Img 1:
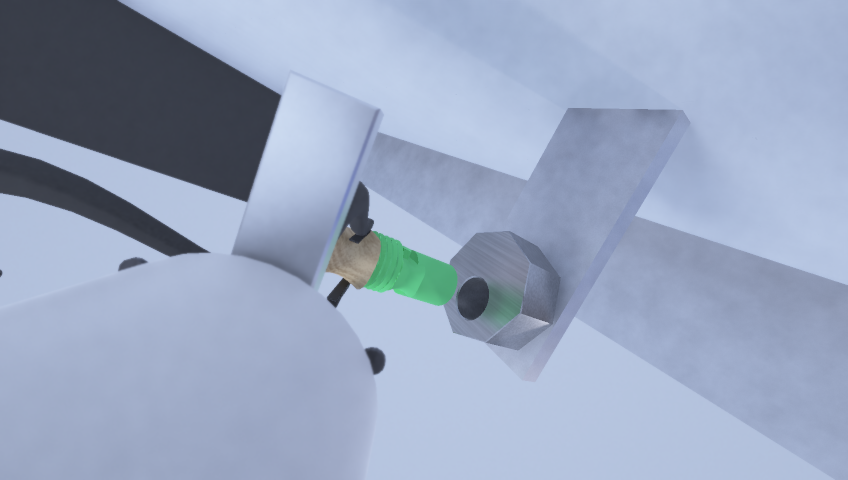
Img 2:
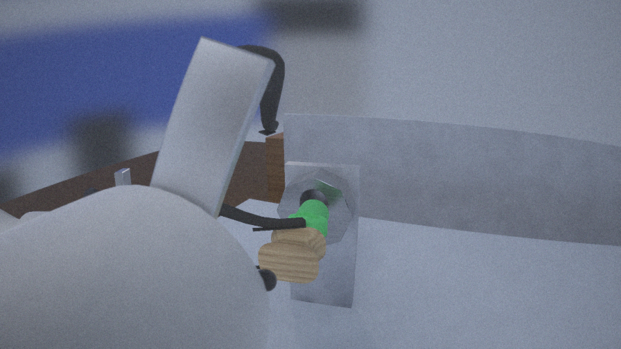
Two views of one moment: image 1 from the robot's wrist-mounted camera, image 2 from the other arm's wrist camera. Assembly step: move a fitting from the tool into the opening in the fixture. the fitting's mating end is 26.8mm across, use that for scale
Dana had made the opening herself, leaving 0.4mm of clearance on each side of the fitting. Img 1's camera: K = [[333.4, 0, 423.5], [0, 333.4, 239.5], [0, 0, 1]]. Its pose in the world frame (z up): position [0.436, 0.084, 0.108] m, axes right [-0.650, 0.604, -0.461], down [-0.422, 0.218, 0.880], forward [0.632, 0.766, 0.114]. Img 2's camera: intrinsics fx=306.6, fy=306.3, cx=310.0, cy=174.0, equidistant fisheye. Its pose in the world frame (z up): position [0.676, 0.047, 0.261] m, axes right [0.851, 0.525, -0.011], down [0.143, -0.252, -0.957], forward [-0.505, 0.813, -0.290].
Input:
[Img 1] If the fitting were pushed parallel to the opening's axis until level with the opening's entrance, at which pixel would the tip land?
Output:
(466, 293)
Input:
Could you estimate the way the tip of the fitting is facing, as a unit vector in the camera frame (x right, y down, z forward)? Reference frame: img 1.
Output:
[0.79, 0.33, 0.51]
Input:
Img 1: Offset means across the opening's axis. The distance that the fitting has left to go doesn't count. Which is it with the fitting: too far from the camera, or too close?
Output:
Too far from the camera, 5.7 mm.
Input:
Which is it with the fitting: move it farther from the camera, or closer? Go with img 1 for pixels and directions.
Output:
Move it closer to the camera, 5.7 mm.
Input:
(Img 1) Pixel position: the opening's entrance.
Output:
(471, 297)
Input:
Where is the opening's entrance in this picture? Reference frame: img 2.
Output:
(313, 203)
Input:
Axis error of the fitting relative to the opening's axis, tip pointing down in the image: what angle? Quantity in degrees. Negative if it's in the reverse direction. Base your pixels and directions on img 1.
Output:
0.0
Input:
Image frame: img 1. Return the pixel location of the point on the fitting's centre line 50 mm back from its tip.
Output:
(374, 261)
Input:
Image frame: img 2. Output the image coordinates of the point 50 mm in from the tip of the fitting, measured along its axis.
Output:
(300, 239)
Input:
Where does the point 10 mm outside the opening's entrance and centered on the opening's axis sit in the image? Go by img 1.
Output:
(460, 293)
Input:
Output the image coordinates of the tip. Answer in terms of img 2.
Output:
(314, 213)
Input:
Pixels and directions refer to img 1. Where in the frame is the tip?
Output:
(443, 285)
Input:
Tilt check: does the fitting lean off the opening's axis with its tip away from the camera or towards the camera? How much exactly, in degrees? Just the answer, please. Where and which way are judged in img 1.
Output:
towards, 2.8°
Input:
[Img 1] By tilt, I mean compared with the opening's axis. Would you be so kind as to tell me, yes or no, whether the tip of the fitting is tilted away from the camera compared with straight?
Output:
No
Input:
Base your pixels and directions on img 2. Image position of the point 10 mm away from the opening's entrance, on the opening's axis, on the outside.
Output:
(310, 207)
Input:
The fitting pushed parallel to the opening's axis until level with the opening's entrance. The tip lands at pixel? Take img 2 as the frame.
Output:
(319, 204)
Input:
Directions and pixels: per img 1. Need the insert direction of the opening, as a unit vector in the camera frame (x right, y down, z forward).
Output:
[0.77, 0.33, 0.55]
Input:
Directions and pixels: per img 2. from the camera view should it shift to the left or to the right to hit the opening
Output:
to the left
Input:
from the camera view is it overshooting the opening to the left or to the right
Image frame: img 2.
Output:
to the right
